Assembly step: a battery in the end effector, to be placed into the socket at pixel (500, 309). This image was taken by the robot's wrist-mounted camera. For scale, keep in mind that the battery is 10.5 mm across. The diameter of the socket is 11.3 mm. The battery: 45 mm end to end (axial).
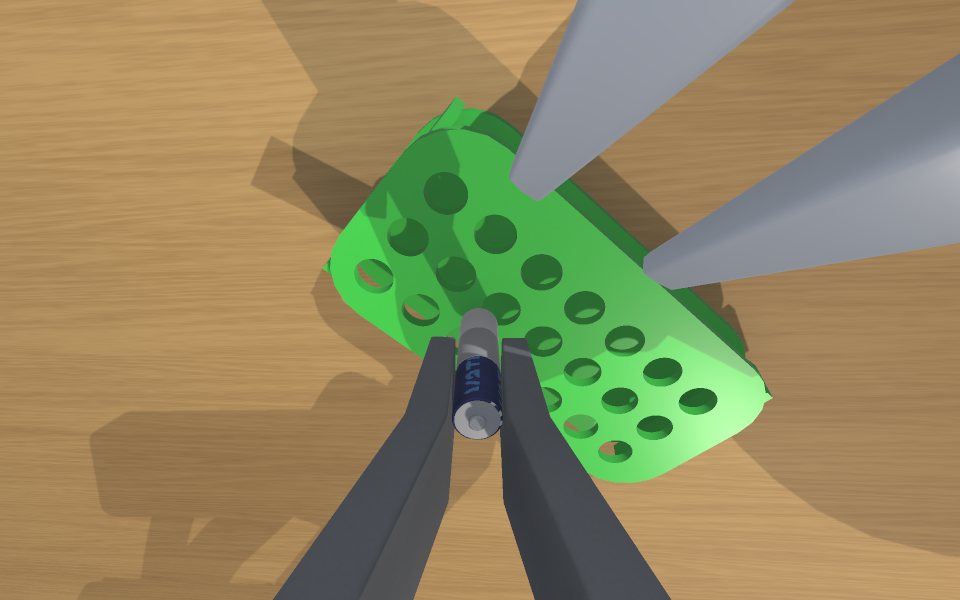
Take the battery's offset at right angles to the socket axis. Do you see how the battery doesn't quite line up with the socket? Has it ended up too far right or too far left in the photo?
It's ended up too far left.

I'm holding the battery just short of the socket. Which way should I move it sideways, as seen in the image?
Right.

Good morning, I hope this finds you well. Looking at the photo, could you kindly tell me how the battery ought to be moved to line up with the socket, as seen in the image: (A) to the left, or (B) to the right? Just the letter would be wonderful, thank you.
B

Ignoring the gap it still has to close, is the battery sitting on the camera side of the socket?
No

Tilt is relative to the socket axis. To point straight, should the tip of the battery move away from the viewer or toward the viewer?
toward

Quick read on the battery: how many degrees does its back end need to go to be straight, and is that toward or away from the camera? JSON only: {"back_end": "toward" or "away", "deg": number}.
{"back_end": "away", "deg": 10}

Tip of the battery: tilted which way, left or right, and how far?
4° to the left

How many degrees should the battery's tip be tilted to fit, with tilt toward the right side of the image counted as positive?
4°
